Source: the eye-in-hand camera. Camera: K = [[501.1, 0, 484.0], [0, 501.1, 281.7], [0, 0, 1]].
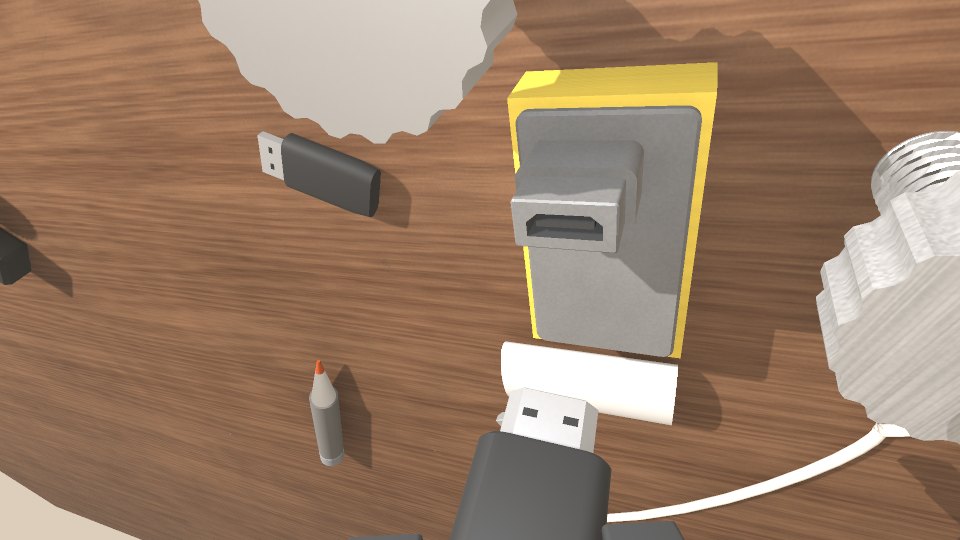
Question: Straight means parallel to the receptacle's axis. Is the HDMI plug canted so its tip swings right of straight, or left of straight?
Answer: Left
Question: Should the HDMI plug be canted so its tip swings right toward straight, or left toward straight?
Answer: Right
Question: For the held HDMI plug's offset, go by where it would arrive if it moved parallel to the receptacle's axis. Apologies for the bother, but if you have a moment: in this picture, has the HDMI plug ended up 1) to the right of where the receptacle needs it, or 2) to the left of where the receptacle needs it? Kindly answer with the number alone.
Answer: 1
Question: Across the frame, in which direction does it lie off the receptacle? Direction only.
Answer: right
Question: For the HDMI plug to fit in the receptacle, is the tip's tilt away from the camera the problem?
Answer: No
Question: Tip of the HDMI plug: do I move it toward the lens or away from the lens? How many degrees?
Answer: Away from the lens, 4.9°
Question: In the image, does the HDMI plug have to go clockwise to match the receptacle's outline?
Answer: No.
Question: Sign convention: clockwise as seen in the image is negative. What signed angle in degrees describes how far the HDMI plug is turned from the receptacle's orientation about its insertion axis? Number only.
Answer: -8.8
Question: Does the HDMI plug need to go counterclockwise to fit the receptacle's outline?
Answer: Yes
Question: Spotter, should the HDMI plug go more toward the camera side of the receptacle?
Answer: Yes
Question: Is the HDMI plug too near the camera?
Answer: No
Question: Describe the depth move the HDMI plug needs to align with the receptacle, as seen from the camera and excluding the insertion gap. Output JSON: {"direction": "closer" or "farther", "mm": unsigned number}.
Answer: {"direction": "closer", "mm": 12.1}
